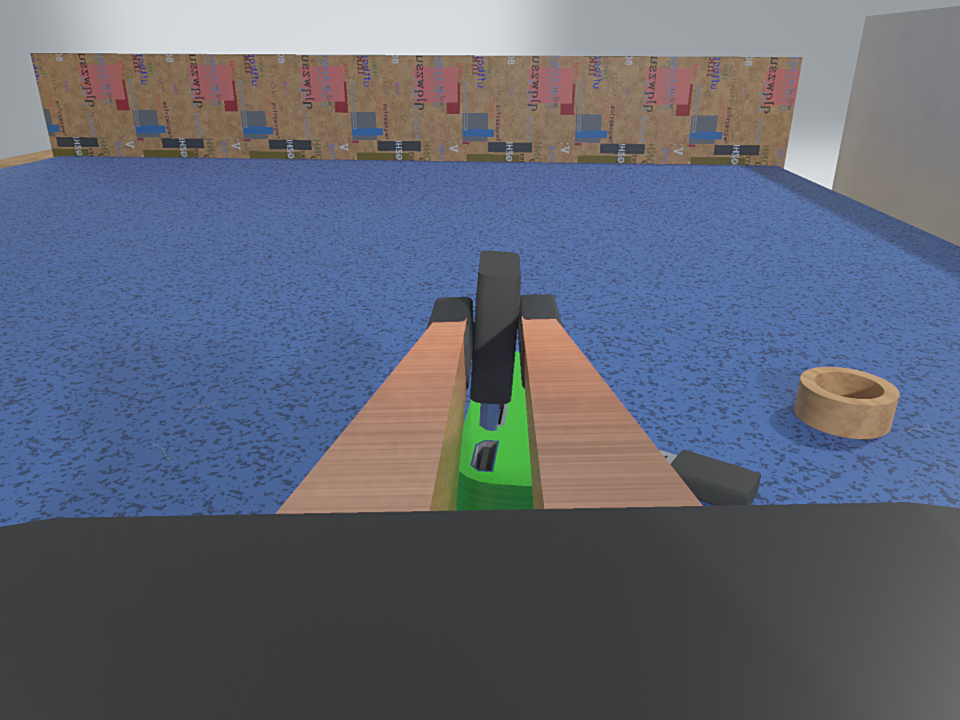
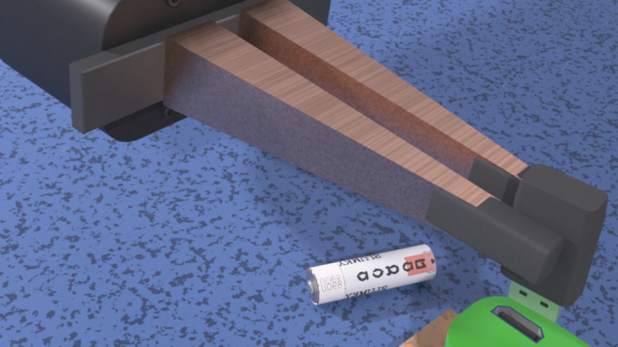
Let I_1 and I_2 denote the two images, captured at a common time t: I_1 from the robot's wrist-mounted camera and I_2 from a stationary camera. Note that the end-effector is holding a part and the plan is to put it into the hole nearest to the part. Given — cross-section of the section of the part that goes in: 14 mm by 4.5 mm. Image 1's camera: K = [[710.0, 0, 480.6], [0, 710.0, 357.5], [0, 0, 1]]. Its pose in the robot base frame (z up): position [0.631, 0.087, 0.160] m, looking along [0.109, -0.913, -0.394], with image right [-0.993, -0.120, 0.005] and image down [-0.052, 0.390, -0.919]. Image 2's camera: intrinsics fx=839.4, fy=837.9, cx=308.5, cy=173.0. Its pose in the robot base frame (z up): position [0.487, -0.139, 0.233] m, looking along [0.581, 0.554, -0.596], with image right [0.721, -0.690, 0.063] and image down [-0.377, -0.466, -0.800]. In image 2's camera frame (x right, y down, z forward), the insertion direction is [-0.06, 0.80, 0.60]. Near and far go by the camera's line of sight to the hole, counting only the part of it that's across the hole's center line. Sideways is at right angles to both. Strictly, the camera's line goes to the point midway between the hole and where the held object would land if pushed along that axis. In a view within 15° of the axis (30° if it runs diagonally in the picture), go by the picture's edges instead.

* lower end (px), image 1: (488, 417)
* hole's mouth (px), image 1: (484, 455)
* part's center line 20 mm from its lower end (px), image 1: (493, 345)
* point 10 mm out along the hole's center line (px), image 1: (484, 420)
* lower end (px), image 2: (535, 305)
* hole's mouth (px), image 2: (519, 322)
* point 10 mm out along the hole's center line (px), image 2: (527, 296)
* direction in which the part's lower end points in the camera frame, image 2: [-0.01, 0.79, 0.62]
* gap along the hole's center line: 9.4 mm
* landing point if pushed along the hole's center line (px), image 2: (527, 329)
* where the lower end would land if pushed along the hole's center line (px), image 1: (488, 449)
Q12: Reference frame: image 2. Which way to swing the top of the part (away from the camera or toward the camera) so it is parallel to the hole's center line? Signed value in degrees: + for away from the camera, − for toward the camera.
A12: 3
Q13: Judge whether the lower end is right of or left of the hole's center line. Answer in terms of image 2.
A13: right
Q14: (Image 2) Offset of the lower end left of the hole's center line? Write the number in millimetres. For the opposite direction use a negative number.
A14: -2.6
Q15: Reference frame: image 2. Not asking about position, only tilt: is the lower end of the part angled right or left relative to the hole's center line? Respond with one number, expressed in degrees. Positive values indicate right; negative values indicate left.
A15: 2
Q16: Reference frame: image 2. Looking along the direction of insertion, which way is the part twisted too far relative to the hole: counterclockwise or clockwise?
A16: counterclockwise
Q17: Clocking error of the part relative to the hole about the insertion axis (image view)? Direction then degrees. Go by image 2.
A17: CCW 6 deg
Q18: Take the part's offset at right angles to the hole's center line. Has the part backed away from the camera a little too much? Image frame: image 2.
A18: No
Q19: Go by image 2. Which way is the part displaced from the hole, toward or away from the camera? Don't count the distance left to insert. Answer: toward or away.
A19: toward
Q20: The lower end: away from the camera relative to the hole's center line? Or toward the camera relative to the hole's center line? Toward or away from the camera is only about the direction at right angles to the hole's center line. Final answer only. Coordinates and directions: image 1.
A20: away
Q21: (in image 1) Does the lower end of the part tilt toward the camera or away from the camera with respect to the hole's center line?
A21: away
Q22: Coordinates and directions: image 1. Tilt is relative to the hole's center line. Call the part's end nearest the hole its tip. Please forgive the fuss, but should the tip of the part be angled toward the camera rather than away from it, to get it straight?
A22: Yes
